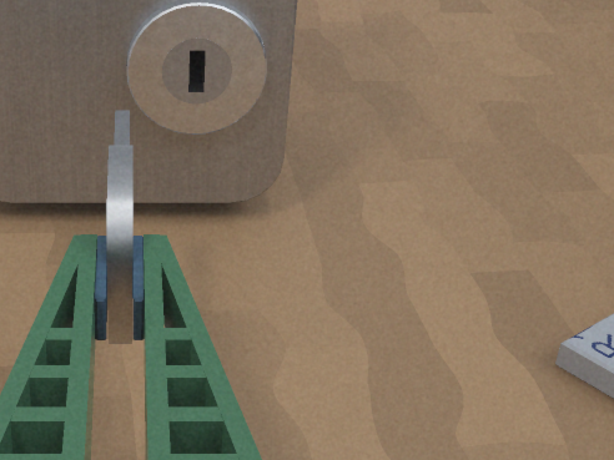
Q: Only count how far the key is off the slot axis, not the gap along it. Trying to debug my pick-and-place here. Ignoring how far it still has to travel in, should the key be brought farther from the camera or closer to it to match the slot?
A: Farther
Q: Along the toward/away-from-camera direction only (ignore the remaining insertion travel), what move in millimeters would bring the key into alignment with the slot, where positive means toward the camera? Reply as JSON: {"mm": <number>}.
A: {"mm": -2}
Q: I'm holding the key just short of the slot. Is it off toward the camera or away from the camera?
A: It's off toward the camera.
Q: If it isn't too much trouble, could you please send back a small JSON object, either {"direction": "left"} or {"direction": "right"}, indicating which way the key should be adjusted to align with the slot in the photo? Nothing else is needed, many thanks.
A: {"direction": "right"}
